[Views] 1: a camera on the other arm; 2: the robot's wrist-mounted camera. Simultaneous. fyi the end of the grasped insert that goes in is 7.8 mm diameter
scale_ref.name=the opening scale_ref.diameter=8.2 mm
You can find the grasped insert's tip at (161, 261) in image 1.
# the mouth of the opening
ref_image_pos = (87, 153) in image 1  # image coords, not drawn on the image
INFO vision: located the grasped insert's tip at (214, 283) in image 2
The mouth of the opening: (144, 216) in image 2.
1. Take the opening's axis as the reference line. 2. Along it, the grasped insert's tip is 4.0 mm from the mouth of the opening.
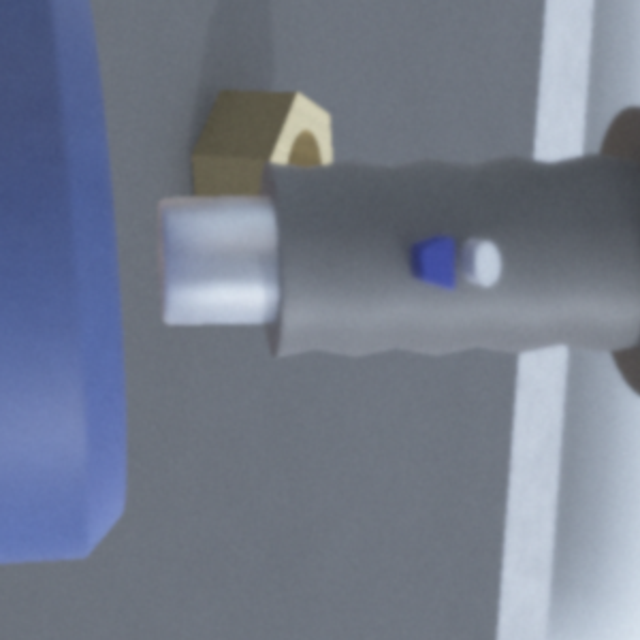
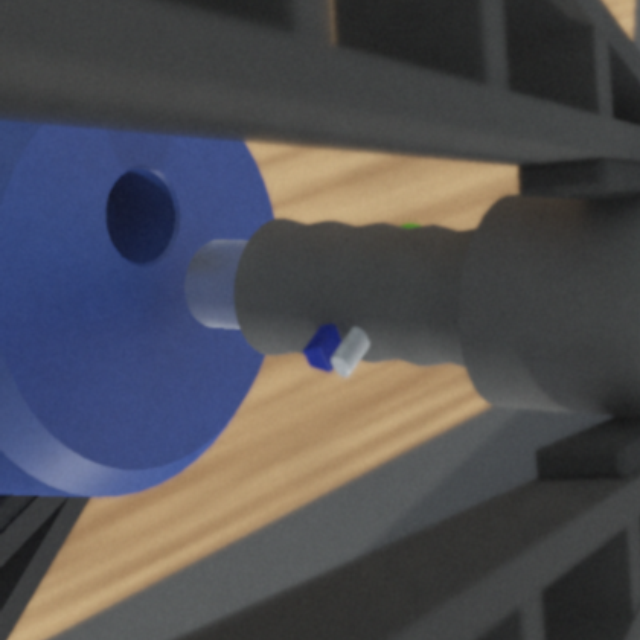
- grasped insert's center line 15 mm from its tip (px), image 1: (407, 256)
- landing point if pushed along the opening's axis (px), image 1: (96, 265)
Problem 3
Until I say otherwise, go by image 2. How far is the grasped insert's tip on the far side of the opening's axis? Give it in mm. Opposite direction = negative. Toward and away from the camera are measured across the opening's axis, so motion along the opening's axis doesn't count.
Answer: 3.7
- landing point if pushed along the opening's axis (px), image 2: (175, 283)
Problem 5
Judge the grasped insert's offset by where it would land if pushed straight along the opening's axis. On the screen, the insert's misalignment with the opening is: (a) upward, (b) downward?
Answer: (b) downward
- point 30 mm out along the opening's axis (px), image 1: (571, 118)
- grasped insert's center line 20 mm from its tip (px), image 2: (417, 294)
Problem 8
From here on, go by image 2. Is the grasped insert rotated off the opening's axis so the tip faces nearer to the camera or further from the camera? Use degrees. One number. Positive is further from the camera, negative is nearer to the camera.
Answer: 0.3
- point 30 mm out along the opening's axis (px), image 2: (460, 205)
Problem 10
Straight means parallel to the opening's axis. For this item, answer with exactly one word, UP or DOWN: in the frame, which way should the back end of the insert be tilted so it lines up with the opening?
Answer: UP
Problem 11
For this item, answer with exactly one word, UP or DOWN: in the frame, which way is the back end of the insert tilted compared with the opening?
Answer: DOWN
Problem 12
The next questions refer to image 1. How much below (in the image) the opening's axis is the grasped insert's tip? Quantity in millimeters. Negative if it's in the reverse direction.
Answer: 7.0
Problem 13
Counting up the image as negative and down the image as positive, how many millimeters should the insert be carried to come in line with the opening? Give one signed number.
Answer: -7.0 mm
